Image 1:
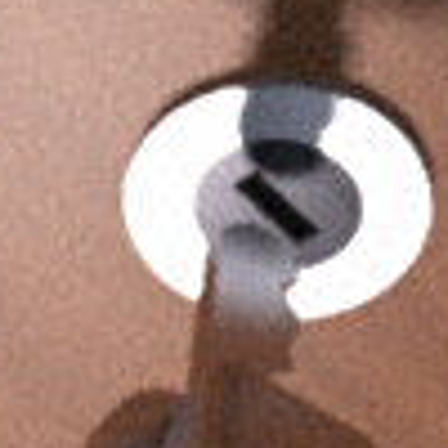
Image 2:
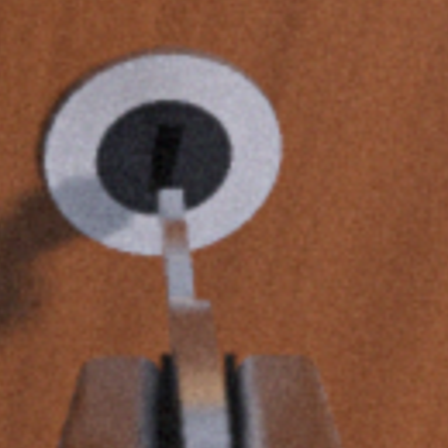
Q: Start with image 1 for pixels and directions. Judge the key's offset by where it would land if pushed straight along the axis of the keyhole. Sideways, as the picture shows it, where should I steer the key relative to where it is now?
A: Further right
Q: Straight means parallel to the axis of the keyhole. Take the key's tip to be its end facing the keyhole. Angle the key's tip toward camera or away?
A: toward
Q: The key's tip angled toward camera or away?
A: away
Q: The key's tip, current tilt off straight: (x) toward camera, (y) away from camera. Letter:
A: y
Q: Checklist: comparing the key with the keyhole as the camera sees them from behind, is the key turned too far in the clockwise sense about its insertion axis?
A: No
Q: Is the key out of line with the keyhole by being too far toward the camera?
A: Yes
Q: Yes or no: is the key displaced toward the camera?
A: Yes
